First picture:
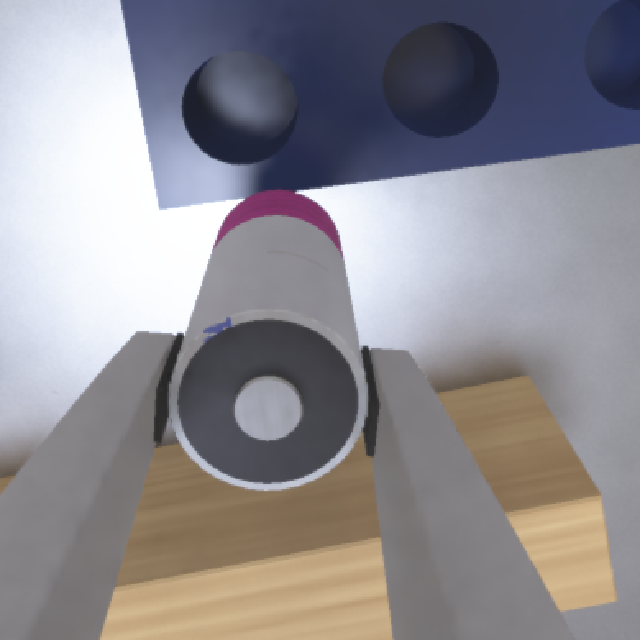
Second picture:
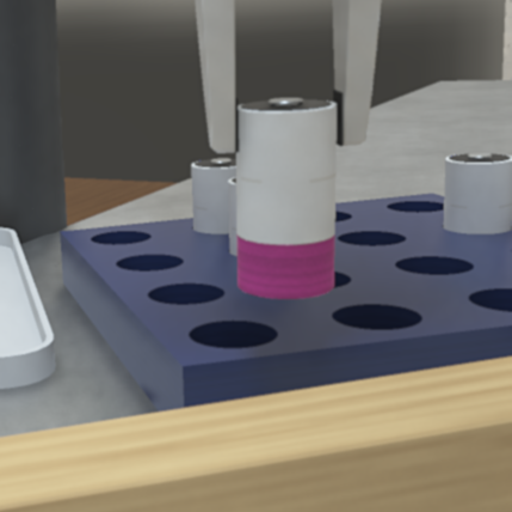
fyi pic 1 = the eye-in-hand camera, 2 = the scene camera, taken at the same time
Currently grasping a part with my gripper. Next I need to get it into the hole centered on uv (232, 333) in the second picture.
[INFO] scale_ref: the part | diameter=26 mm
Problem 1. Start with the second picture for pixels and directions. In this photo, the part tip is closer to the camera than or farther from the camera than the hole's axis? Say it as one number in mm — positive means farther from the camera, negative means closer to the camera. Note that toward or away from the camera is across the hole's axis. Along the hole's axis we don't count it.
-22.9
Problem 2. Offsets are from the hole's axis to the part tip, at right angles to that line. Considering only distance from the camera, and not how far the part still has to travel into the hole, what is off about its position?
It is too close to the camera
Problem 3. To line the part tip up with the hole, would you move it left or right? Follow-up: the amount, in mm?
15.1 mm left
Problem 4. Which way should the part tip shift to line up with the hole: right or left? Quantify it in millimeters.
15.1 mm left
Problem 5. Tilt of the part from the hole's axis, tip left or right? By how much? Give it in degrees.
1° left
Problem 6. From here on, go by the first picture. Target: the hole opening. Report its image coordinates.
x=239, y=108
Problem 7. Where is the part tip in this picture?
x=278, y=249
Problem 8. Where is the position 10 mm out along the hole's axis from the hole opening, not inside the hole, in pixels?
x=235, y=116
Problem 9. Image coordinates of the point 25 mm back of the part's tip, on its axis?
x=274, y=309
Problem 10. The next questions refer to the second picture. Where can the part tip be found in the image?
x=285, y=285
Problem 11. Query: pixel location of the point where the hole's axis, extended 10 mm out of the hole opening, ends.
x=232, y=302
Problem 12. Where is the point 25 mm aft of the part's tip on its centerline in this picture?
x=285, y=197
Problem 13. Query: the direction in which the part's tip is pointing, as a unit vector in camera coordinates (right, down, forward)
[0.06, 0.97, 0.25]
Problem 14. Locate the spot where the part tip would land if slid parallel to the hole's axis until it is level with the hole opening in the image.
x=286, y=360
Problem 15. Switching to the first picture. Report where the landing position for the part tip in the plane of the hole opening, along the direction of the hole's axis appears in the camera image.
x=281, y=215
